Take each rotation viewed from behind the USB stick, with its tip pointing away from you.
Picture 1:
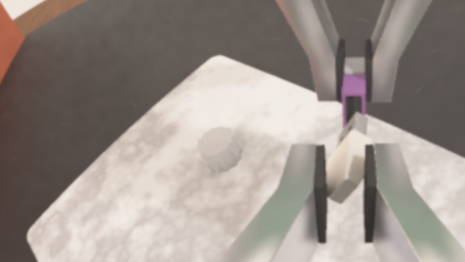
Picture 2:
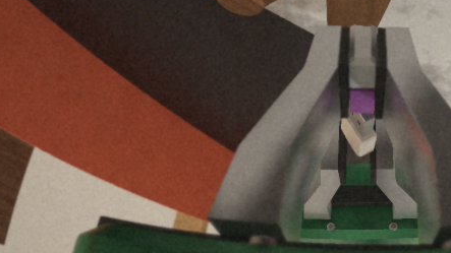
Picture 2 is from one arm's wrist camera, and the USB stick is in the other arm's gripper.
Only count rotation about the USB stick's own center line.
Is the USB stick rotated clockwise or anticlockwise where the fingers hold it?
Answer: clockwise
